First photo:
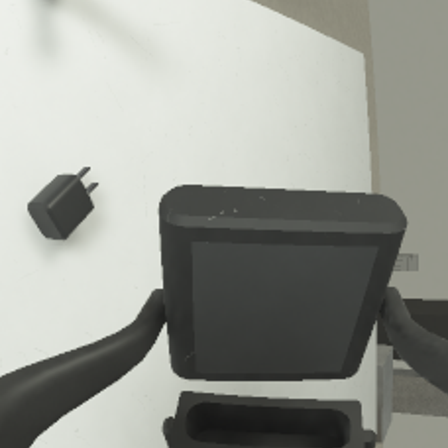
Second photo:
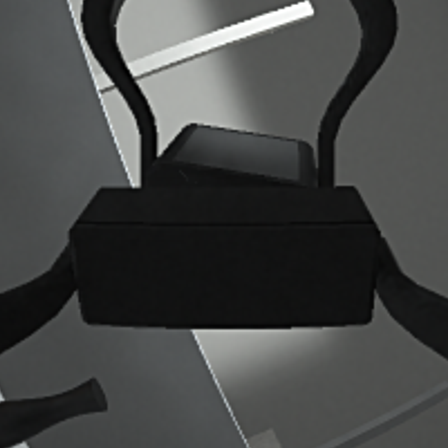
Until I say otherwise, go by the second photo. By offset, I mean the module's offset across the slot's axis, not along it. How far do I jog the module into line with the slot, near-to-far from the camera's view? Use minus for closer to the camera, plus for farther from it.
-3.3 mm

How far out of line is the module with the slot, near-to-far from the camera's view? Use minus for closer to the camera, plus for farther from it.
+3.3 mm

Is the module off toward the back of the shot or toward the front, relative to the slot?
Toward the back

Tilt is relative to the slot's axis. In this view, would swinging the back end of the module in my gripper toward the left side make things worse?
No

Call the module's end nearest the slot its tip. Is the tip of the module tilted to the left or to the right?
The tip is tilted to the left.
